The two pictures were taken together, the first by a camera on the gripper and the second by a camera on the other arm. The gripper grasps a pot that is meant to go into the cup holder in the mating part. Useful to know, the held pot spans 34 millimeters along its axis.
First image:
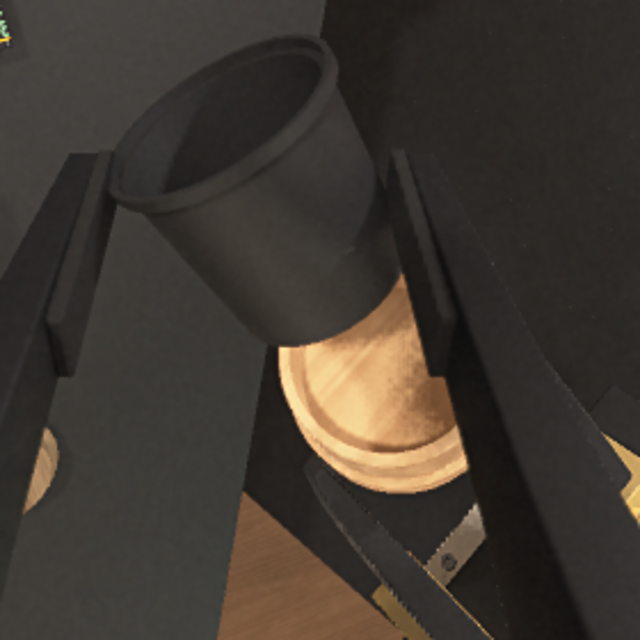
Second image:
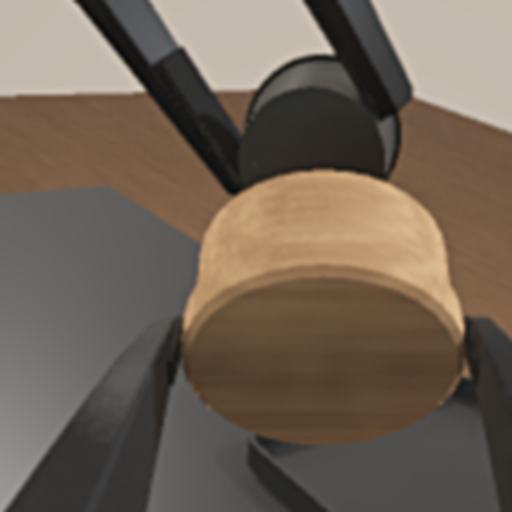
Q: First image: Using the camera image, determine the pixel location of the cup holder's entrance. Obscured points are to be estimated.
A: (383, 352)
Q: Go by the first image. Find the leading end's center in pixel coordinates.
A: (320, 272)
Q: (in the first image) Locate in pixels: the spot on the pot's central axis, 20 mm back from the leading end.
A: (262, 183)
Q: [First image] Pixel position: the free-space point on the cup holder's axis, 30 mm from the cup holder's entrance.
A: (364, 298)
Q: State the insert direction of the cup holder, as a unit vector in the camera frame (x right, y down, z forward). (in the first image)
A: [0.25, 0.51, 0.82]
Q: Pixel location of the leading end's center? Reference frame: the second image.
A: (311, 162)
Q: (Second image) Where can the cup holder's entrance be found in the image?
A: (323, 264)
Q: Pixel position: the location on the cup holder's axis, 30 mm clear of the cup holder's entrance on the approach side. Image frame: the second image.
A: (323, 155)
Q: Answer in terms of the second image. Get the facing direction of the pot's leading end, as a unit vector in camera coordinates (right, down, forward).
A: [-0.07, 0.37, -0.92]
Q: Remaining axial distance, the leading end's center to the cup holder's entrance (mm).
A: 35.7 mm
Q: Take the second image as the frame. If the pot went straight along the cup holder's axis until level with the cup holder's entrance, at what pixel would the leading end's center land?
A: (310, 289)
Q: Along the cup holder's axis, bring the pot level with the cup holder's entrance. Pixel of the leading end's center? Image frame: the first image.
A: (351, 339)
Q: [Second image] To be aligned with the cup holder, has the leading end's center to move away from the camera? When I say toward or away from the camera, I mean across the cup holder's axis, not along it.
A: No
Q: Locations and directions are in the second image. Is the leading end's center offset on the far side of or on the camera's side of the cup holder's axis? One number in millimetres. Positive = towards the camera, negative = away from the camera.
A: -6.5
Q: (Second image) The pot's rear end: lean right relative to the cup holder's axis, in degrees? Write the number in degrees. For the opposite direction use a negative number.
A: 4
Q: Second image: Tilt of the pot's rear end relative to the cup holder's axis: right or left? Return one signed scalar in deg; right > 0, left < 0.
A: 4
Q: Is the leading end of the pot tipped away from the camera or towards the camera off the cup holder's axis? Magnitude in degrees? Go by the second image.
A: Towards, 29°
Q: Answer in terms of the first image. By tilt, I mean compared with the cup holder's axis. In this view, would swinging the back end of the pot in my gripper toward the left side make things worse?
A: Yes
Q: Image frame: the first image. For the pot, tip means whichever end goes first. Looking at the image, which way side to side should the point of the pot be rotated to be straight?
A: Left
